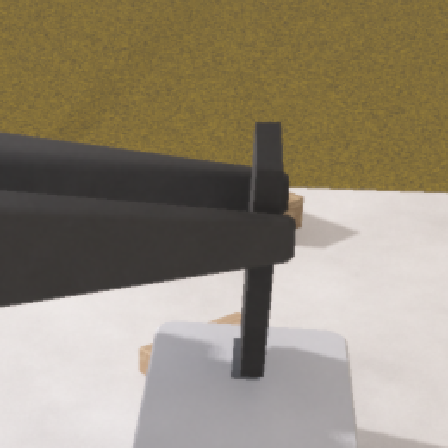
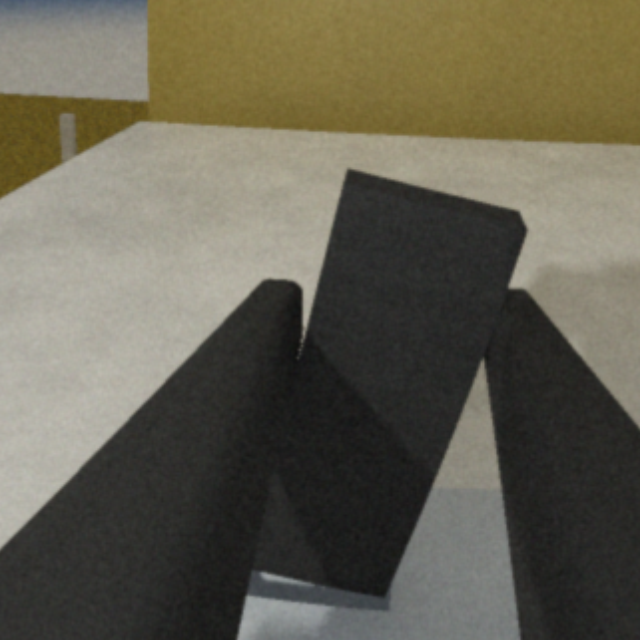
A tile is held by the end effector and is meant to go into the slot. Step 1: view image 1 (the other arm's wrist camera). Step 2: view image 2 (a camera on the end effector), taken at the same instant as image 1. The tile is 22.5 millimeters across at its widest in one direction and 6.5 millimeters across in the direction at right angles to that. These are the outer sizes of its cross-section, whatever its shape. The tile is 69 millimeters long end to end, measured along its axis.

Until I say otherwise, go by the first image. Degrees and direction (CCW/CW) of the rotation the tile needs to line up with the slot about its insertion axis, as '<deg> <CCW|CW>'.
2 CW
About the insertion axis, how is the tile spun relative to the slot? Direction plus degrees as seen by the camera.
CCW 2°
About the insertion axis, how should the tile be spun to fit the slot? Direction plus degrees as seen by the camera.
CW 2°
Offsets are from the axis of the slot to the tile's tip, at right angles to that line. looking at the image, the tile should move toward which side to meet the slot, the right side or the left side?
the left side
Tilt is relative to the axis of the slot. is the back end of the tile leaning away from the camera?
no
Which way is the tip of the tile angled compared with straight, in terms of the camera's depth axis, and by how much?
Away from the camera, 13°
